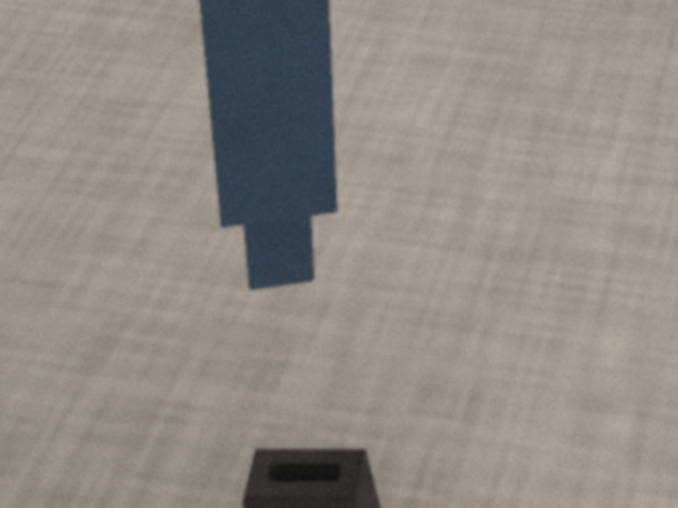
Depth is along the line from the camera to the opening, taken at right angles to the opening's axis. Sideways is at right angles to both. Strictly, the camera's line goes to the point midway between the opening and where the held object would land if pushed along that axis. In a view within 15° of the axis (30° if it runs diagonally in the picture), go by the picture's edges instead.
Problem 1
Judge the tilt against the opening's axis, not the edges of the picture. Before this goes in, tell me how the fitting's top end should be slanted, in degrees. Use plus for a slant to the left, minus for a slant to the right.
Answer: +9°
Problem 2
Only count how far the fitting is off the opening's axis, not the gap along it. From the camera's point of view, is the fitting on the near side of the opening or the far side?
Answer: The far side.
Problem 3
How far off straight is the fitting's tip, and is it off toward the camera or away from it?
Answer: 5°, toward the camera
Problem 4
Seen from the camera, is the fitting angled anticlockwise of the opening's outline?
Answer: Yes
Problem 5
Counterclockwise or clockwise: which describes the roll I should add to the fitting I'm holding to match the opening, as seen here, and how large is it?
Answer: Clockwise, 18°.
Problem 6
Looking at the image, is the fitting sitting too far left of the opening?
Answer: No
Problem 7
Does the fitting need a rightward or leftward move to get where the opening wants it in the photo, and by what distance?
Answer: Leftward, 3 mm
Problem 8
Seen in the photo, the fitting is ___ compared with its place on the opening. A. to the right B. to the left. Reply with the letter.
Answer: A
